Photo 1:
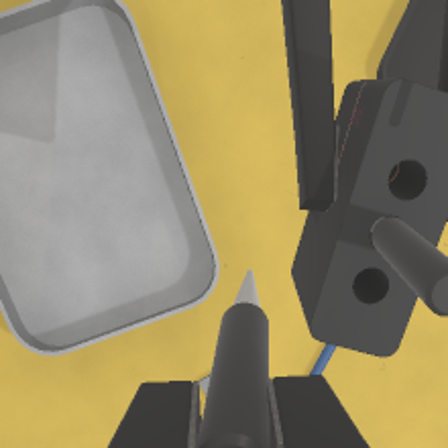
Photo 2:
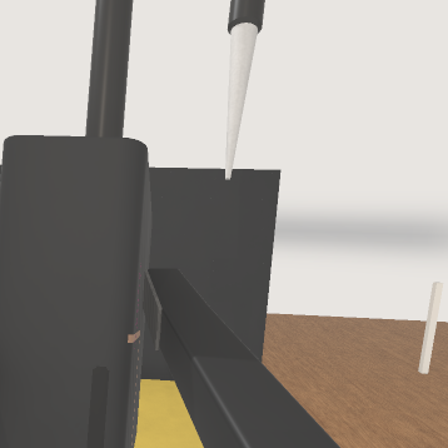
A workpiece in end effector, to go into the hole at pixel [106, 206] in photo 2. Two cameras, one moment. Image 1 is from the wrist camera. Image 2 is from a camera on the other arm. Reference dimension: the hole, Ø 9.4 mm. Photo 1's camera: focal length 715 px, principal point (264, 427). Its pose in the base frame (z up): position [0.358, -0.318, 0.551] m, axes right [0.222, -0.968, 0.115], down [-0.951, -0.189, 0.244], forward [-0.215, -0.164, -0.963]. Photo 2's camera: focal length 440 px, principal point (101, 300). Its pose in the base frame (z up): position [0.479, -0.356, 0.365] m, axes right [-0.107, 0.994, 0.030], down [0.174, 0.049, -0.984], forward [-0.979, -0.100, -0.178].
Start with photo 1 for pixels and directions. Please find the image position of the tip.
(250, 272)
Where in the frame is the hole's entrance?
(370, 286)
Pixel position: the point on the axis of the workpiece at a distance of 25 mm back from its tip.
(247, 301)
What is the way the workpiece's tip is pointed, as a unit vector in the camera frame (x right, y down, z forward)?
[0.00, -0.44, 0.90]
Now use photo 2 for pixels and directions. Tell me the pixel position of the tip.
(227, 178)
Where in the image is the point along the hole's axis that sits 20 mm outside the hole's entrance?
(111, 133)
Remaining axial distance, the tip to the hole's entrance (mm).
10 mm
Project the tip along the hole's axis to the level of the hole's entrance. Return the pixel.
(225, 214)
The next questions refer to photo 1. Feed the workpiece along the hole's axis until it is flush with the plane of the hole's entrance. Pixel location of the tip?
(249, 263)
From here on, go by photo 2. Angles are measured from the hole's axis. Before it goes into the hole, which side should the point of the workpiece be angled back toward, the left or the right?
It should be angled back toward the right.
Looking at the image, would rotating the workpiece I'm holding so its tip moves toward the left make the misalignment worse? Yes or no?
Yes
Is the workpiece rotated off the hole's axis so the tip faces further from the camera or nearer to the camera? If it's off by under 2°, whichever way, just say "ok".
ok
